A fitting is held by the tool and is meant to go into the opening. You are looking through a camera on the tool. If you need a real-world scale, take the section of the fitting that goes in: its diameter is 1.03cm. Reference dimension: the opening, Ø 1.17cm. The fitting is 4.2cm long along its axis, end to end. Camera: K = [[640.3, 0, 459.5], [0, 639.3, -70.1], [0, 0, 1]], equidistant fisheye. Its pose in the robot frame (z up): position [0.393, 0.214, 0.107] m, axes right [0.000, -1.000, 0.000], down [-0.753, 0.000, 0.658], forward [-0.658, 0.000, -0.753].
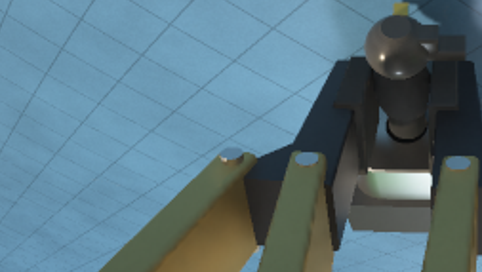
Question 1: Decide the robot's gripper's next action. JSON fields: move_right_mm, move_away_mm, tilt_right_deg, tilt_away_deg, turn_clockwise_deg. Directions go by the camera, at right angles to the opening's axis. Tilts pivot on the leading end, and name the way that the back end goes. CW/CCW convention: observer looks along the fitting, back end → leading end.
{"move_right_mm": -0.4, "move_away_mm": 0.4, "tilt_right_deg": 0, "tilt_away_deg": 0, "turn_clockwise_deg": 0}

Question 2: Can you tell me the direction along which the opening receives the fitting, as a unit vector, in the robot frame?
[-1.00, 0.00, 0.00]

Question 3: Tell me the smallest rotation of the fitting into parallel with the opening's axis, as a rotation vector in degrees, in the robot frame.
[0, 0, 0]

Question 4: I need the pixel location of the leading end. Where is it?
(407, 124)

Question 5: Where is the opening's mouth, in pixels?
(406, 125)

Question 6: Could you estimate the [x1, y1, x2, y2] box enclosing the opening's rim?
[385, 108, 427, 143]

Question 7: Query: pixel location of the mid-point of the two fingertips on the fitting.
(405, 90)

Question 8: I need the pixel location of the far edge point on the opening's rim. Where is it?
(404, 108)

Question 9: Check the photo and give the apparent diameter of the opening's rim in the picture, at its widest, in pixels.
42 px

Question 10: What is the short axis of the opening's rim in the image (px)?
35 px

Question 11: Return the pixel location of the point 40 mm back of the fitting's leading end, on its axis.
(396, 31)

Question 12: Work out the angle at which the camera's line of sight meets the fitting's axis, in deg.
32 degrees

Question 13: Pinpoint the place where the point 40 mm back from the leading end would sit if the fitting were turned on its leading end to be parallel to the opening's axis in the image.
(396, 31)

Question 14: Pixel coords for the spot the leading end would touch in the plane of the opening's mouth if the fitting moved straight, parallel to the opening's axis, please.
(407, 126)
